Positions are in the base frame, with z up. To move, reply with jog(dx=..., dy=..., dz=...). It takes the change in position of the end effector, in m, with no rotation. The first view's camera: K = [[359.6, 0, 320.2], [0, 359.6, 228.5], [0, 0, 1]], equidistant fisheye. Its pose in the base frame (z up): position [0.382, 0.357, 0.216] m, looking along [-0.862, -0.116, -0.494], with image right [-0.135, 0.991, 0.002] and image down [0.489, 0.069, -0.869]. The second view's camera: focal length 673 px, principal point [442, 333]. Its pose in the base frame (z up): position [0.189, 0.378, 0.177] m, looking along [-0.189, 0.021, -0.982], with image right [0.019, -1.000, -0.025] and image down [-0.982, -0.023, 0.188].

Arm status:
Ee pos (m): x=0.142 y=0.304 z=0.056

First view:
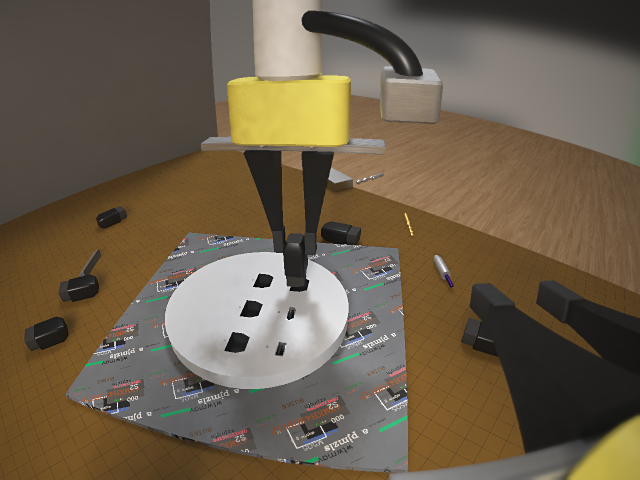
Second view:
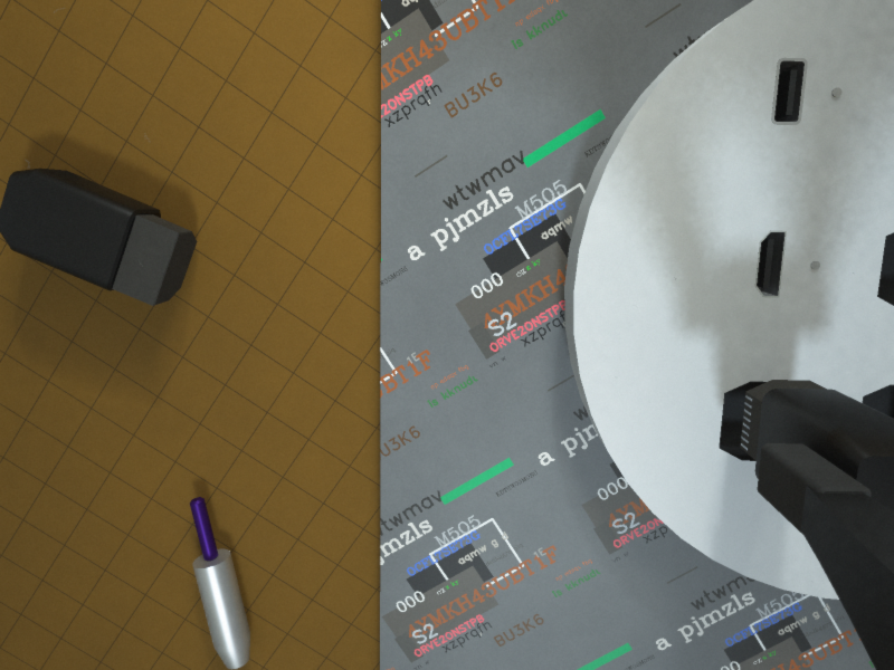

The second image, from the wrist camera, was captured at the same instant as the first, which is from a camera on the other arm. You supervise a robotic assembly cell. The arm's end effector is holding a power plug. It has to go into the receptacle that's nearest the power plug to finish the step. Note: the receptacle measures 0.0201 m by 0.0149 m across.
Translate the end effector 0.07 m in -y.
jog(dx=0.000, dy=-0.070, dz=0.000)
